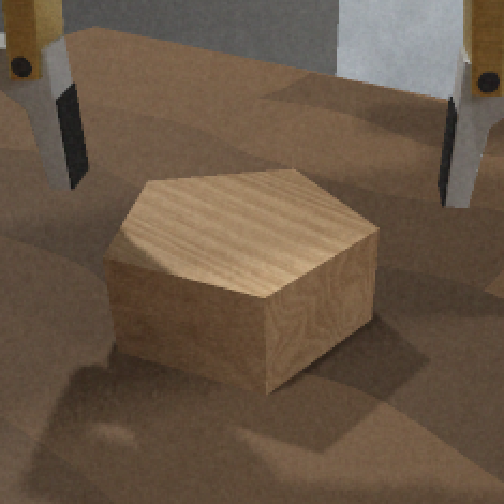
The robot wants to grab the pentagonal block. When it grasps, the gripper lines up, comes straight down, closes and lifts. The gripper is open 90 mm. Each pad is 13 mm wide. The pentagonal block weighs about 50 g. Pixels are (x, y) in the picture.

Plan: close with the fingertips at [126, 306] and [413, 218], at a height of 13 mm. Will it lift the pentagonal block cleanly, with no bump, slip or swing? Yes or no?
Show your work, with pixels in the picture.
Way in: a finger hits the pentagonal block at [109, 247].
Answer: No
